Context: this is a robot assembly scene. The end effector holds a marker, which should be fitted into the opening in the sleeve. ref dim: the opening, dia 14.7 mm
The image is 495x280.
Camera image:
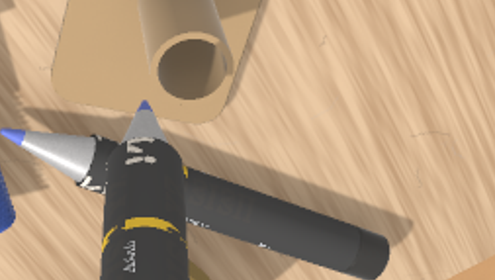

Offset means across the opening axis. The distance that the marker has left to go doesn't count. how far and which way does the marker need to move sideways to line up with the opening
11 mm right
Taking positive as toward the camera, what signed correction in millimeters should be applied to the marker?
+1 mm
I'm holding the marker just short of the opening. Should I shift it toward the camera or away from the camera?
I should shift it toward the camera.
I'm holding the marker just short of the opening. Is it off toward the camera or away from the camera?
It's off away from the camera.
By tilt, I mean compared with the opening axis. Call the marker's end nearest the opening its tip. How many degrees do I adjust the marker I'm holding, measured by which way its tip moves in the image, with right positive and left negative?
-4.8°
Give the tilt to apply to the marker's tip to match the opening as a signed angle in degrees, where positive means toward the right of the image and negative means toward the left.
-4.8°
